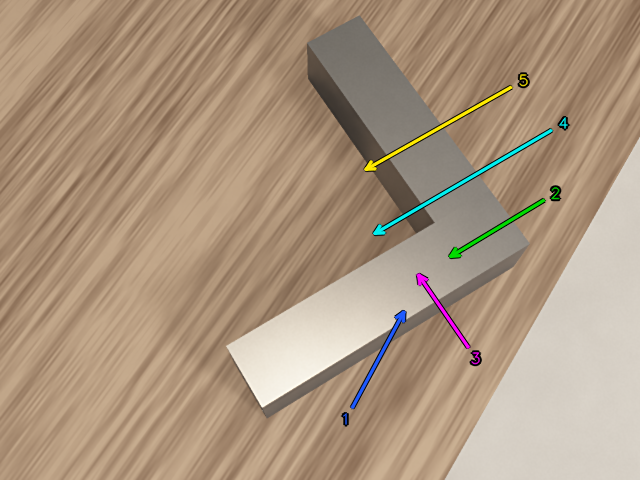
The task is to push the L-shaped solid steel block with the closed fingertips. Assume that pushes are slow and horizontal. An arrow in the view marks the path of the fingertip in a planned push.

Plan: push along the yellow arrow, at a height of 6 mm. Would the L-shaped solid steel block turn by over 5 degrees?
Yes.

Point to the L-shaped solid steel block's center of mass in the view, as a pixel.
(385, 223)
